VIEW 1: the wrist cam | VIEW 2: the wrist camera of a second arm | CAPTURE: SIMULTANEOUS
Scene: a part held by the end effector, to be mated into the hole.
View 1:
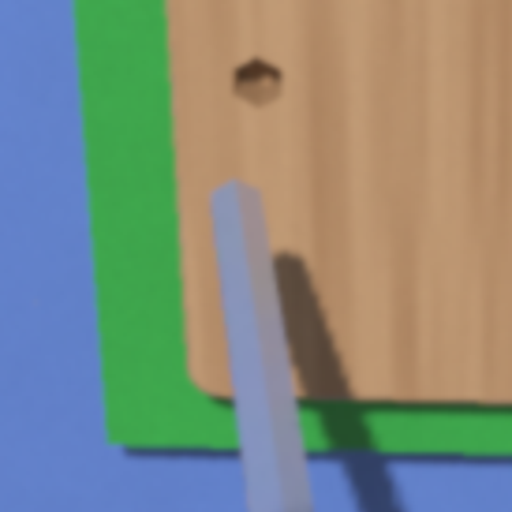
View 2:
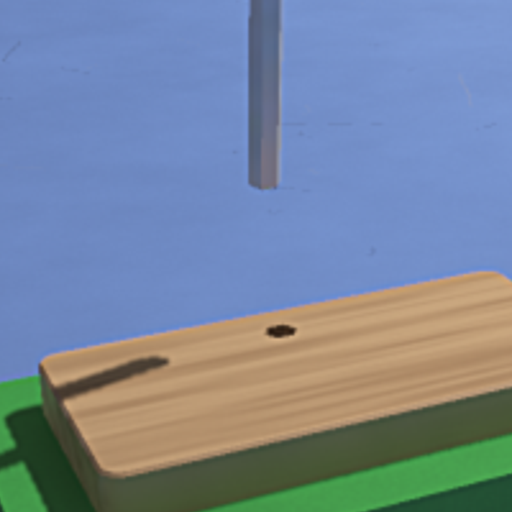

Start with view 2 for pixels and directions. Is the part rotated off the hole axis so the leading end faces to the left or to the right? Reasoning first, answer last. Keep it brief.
Leading end at (264, 183)
20 mm back along its center line: (265, 62)
If it were straight, that would be at (257, 55)
The difference has a component of 8.0 px to the right
At about 6.86 px/mm, that's 8.0 / 6.86 = 1.2 mm
Its back end leans asin(1.2 / 20) = 3° that way, so its leading end points to the left
Final answer: left
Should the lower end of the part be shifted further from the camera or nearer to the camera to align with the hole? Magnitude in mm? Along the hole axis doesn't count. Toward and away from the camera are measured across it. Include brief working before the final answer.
View 2: leading end at (264, 183), hole at (280, 331)
View 1: leading end at (235, 203), hole at (257, 83)
Let g be the gap along the axis, d the offset away from view 2's camera, and s the offset to the right in view 2
s ≈ -1.2 mm
In view 2 it looks 22.6 mm out along the axis: 0.92 g + 0.39 d = 22.6
In view 1 it looks 1.1 mm across the axis (right is positive): -1.0 d + 0.02 s = 1.1
Solving: g = 25.0 mm, d = -1.1 mm
Final answer: further, 1.1 mm
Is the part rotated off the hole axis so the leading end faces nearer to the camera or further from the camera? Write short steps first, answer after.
If it were straight, the part would be seen about 72° from end-on
It's seen about 63° from end-on
Its back end leans 72 - 63 = 9° nearer to the camera, so its leading end points further from the camera
Final answer: further
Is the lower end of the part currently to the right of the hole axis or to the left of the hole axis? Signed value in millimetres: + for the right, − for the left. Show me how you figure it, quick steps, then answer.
Leading end at (264, 183), hole at (280, 331)
Gap along the axis ≈ 25.0 mm
Pushed straight in, it lands at (273, 334)
Its miss has a component of 7.5 px to the left
Scale that way ≈ 6.41 px/mm
Offset = 7.5 / 6.41 = 1.2 mm
Final answer: -1.2
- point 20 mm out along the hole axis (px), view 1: (233, 165)
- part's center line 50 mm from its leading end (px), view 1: (277, 491)
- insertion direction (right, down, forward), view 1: [0.04, -0.47, 0.88]
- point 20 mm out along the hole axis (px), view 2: (273, 211)
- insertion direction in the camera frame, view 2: [0.00, 0.95, 0.31]
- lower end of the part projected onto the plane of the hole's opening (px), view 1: (265, 96)
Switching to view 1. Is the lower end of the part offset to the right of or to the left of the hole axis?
right
